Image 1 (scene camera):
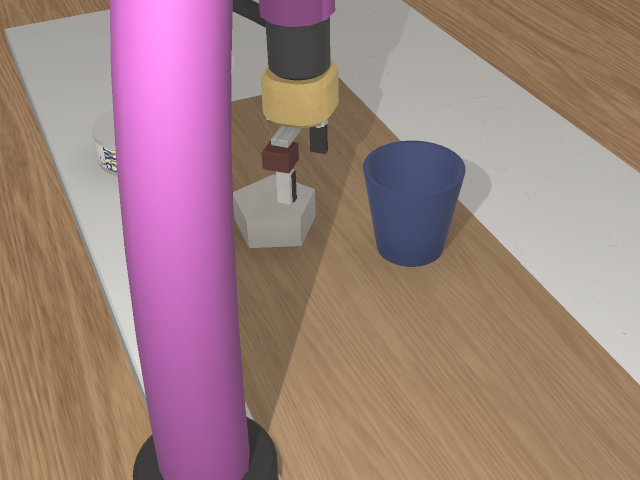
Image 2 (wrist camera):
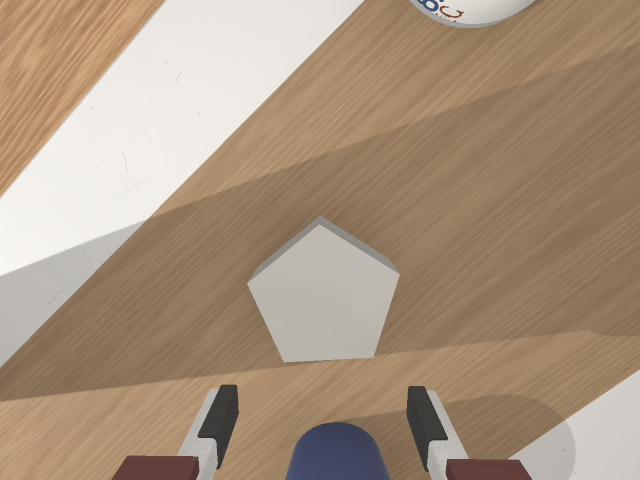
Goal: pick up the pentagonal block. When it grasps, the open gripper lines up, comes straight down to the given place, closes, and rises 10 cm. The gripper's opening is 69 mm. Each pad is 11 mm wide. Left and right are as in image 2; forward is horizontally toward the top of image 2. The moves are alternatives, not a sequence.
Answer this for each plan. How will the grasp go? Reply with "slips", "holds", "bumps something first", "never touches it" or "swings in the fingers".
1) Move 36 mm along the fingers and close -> holds
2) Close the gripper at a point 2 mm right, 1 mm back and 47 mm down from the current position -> holds
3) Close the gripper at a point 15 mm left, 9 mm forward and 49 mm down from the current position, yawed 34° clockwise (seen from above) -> slips
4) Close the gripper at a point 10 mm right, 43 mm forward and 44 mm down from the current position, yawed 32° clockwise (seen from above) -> holds
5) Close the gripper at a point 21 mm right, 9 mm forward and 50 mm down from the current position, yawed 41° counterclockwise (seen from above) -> slips
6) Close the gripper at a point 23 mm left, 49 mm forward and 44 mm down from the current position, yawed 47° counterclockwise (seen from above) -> holds
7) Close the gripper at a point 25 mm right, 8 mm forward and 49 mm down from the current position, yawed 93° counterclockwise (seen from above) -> bumps something first
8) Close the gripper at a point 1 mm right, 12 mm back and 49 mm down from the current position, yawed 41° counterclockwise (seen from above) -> bumps something first
